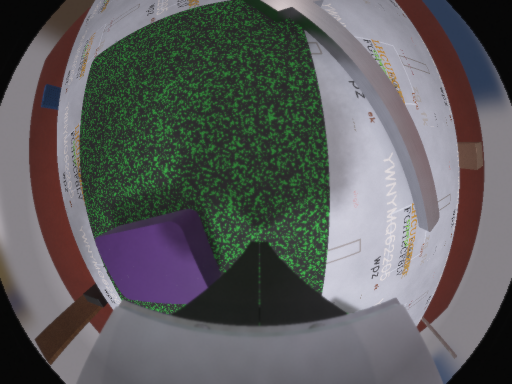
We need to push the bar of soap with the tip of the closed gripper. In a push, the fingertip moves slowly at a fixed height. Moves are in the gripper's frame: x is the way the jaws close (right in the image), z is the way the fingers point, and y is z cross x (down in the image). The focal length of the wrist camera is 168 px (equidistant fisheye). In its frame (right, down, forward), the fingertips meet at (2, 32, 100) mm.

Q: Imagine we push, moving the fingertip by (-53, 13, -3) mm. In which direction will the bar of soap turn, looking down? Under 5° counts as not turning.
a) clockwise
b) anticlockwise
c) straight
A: c

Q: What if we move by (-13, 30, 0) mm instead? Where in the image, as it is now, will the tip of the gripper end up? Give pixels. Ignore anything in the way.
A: (241, 275)

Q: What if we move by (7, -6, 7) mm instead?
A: (270, 229)

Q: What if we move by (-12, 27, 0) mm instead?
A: (242, 273)
